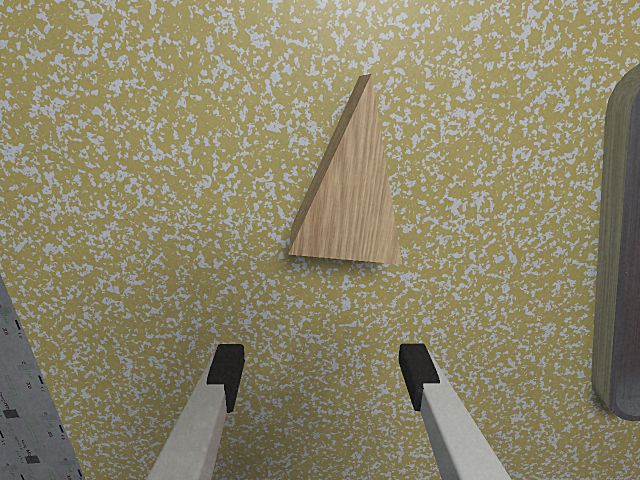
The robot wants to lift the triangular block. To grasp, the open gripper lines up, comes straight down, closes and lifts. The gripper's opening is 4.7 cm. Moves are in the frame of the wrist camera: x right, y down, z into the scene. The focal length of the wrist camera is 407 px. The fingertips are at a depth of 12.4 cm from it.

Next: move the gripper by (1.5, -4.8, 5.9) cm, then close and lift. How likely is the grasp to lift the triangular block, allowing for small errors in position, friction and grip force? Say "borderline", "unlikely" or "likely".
unlikely

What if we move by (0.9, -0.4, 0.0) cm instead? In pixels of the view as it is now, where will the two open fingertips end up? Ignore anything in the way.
(273, 340) and (427, 339)
